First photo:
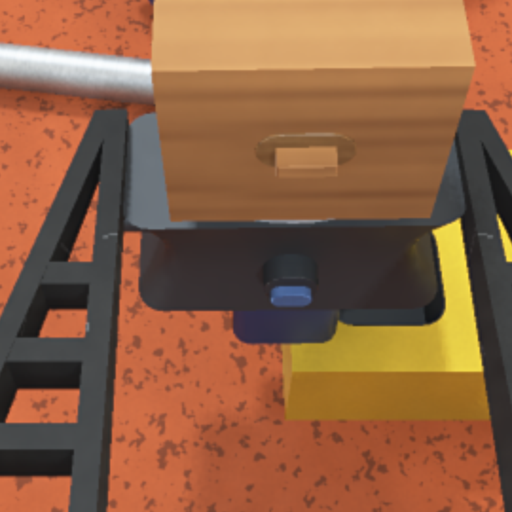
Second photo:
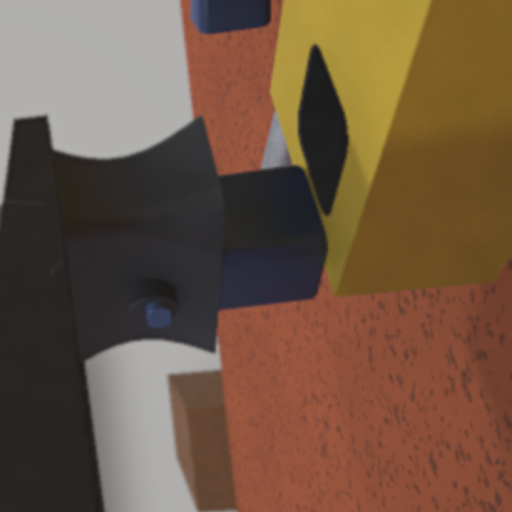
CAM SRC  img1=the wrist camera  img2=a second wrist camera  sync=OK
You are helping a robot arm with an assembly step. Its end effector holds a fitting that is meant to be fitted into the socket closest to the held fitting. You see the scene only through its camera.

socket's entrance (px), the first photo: (382, 271)
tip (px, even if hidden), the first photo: (283, 298)
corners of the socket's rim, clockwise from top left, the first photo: (322, 222), (431, 222), (446, 323), (329, 323)
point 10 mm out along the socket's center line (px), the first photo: (391, 240)
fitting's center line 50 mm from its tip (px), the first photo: (295, 107)
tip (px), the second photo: (308, 231)
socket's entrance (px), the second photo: (320, 131)
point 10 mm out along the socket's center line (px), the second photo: (243, 140)
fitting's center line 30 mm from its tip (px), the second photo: (102, 258)
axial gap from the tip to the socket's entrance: 0 mm
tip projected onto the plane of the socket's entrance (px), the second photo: (311, 231)
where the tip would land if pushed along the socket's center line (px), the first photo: (282, 299)
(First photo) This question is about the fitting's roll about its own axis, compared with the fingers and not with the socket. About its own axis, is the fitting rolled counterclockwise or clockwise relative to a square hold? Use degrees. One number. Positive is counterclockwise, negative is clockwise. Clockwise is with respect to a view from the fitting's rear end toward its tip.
0
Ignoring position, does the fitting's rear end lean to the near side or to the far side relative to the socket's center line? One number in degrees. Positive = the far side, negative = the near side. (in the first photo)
-1
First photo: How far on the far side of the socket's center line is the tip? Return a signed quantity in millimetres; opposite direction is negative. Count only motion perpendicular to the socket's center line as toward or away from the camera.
-9
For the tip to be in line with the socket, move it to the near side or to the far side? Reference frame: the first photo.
far side
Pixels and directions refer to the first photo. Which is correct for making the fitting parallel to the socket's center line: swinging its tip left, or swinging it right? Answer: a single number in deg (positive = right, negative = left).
-1
